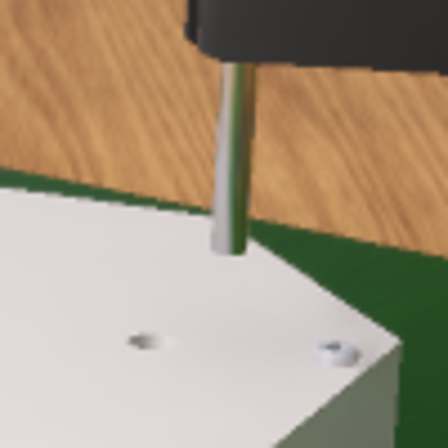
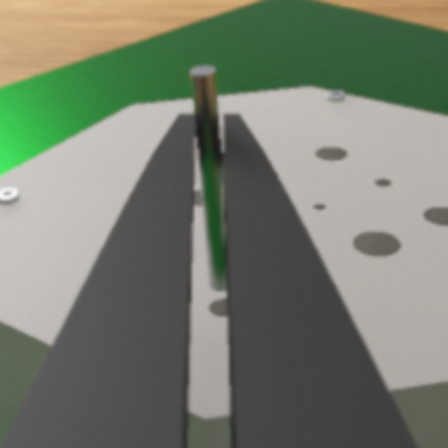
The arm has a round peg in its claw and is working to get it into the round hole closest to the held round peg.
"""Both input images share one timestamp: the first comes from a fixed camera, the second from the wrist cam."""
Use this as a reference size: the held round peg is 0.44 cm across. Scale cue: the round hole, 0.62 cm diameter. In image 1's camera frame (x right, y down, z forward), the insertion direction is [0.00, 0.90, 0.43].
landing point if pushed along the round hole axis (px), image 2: [223, 336]
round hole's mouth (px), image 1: [151, 341]
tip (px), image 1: [228, 250]
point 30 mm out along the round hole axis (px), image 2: [218, 170]
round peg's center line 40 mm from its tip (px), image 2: [204, 83]
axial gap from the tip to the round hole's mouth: 11.2 mm
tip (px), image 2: [221, 284]
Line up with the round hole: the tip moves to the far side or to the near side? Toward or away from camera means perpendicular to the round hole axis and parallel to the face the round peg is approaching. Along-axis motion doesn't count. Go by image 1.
near side
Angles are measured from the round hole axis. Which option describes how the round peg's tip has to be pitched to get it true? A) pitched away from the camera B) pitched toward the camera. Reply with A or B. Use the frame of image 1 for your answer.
B
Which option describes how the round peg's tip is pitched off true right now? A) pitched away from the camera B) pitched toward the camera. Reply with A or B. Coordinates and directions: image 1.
A
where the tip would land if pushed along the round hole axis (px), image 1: [224, 339]
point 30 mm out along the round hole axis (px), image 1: [162, 98]
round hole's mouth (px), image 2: [224, 307]
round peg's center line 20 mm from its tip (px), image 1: [238, 88]
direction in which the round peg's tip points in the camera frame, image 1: [-0.01, 0.88, 0.47]
